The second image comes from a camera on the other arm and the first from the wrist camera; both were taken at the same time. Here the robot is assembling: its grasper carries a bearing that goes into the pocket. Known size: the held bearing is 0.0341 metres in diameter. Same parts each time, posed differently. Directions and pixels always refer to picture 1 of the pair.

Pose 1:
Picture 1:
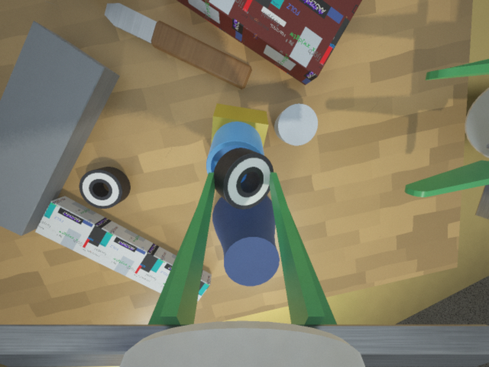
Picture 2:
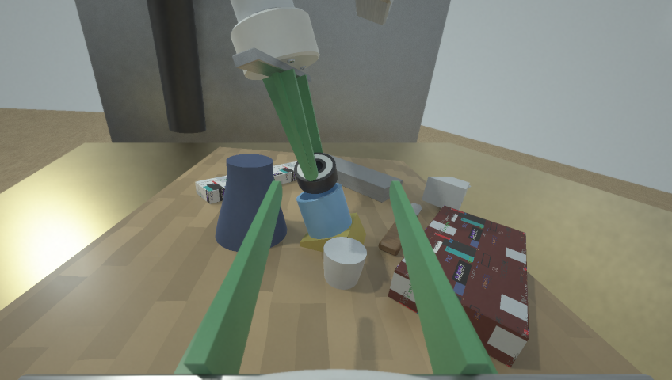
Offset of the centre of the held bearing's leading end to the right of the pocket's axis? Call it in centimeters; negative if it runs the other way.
+0.15
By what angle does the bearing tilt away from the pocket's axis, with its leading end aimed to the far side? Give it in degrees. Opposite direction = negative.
+14
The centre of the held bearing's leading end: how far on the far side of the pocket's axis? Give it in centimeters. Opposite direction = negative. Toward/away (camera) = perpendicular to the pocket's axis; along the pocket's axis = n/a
-0.32
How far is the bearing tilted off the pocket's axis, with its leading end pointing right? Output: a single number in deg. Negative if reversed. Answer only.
-30
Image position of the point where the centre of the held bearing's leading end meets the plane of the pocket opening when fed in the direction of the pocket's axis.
(238,164)

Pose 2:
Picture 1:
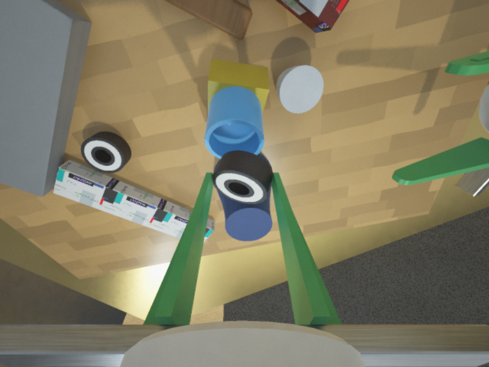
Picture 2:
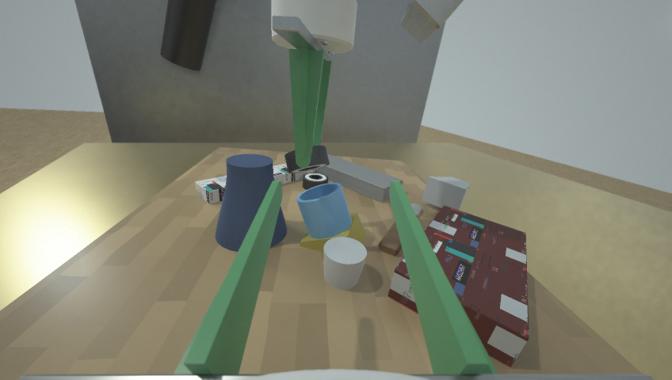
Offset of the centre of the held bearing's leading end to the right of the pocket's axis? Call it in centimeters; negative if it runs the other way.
+0.77
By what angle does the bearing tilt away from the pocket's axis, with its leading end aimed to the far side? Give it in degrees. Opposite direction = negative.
0
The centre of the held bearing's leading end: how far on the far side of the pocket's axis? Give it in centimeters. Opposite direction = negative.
-0.07
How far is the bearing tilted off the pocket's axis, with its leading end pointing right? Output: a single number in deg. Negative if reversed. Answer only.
+17
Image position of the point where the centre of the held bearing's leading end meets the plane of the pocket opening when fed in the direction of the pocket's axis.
(245,142)
